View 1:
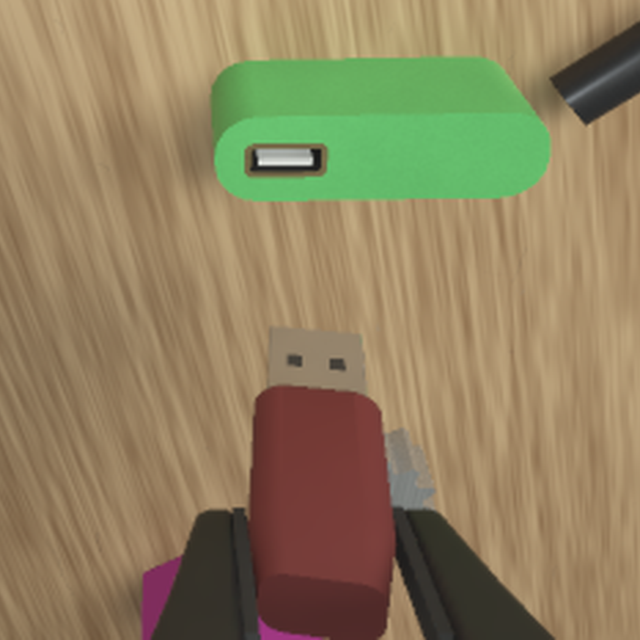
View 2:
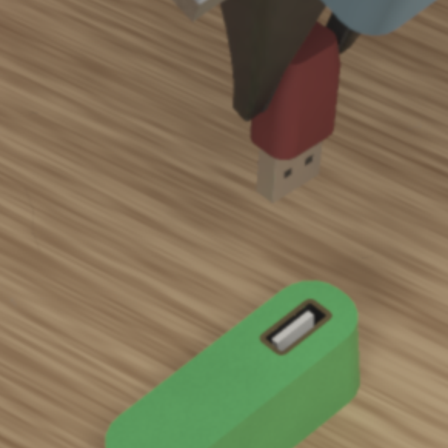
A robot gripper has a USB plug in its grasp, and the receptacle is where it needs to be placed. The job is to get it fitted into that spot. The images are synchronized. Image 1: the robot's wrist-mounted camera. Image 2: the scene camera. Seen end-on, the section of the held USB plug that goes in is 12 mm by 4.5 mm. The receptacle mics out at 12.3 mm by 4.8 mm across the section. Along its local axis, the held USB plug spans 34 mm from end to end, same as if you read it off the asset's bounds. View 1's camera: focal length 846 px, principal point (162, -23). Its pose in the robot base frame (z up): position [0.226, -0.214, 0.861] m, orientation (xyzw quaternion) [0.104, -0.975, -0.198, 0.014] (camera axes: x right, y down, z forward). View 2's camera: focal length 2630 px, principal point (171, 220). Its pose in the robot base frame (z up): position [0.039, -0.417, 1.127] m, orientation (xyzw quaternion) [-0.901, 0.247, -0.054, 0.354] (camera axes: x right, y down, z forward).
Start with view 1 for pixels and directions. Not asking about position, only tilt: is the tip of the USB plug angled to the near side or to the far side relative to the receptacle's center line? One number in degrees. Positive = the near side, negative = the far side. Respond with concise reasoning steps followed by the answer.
If it were straight, the USB plug would be seen about 47° from end-on
It's seen about 44° from end-on
Its back end leans 47 - 44 = 3° to the near side, so its tip points to the far side
Final answer: -3

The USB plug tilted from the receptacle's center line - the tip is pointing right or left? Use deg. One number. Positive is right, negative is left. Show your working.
Tip at (314, 341)
30 mm back along its center line: (320, 571)
If it were straight, that would be at (360, 578)
The difference has a component of 37.0 px left
At about 10.06 px/mm, that's 37.0 / 10.06 = 3.7 mm
Its back end leans asin(3.7 / 30) = 7° that way, so its tip points right
Final answer: 7

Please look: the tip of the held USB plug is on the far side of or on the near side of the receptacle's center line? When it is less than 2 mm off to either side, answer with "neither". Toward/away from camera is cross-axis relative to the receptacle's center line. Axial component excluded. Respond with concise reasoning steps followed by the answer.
View 1: tip at (314, 341), receptacle at (285, 160)
View 2: tip at (287, 183), receptacle at (295, 326)
Let g be the gap along the axis, d the offset away from view 1's camera, and s the offset to the right in view 1
s ≈ -1.1 mm
In view 1 it looks 23.5 mm out along the axis: 0.58 g + 0.81 d = 23.5
In view 2 it looks 0.2 mm across the axis (right is positive): -0.79 d - 0.61 s = 0.2
Solving: g = 39.7 mm, d = 0.6 mm
Final answer: neither

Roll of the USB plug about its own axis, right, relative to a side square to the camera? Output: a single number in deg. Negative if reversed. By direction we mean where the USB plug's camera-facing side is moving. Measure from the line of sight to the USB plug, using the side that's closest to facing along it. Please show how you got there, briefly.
Across its tip, its midline runs from (268, 337) to (360, 345)
Square to the camera, that would run from (268, 339) to (360, 343)
So it's rolled about 3° right
Final answer: 3
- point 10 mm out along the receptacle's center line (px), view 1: (293, 196)
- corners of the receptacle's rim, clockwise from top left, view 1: (250, 149), (321, 148), (320, 171), (250, 172)
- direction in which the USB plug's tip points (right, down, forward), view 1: [0.14, -0.37, 0.92]
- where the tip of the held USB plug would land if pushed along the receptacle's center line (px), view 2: (296, 321)
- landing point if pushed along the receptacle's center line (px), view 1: (280, 164)

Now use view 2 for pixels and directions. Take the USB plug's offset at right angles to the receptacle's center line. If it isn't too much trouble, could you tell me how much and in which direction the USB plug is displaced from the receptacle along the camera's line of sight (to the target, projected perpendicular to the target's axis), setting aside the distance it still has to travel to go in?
1.2 mm away from the camera
